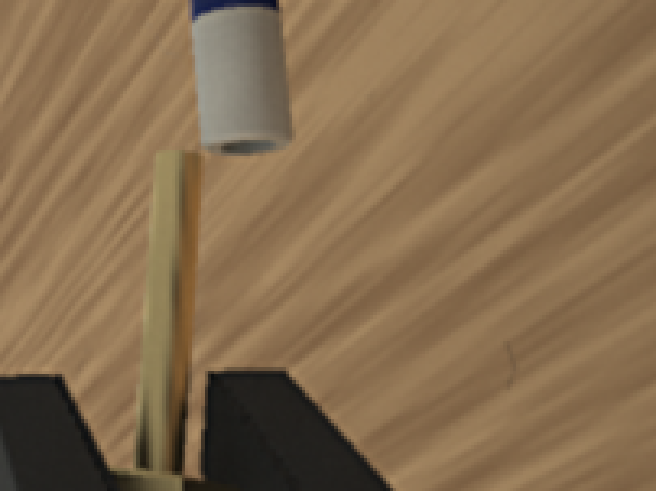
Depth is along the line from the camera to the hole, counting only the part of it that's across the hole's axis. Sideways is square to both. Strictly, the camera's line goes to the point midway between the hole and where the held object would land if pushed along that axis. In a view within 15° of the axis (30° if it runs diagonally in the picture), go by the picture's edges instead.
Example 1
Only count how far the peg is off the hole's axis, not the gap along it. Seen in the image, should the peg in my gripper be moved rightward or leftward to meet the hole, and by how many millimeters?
Rightward, 6.5 mm
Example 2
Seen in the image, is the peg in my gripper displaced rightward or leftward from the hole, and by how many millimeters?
Leftward, 6.5 mm
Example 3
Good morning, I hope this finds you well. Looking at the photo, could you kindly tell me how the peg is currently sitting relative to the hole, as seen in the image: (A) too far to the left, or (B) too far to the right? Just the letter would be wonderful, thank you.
A
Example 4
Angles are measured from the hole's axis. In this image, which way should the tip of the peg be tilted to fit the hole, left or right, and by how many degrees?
Left, 8 degrees
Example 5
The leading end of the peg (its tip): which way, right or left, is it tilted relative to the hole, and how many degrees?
Right, 8°
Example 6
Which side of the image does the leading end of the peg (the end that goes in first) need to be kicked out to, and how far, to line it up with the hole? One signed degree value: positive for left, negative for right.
8°
